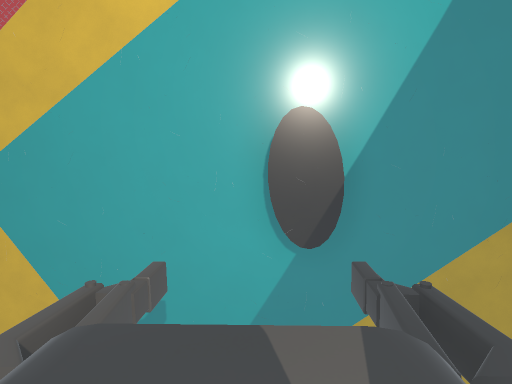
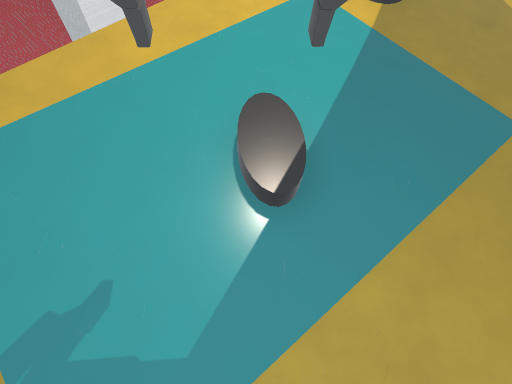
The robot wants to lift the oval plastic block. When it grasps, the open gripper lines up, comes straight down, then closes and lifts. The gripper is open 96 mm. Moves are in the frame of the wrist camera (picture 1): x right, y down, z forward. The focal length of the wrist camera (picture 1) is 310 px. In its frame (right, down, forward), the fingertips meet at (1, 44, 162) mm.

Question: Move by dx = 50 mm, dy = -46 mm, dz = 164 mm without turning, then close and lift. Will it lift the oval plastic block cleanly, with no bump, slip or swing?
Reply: Yes

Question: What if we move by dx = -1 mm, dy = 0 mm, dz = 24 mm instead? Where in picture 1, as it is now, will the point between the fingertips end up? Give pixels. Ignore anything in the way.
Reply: (255, 265)

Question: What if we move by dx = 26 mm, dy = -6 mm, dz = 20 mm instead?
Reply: (302, 257)

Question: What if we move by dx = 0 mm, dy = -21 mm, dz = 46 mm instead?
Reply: (257, 226)

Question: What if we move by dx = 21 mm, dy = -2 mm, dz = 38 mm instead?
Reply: (290, 258)

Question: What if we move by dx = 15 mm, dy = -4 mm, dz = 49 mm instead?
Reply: (278, 250)

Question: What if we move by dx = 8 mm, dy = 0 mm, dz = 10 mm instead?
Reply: (272, 271)
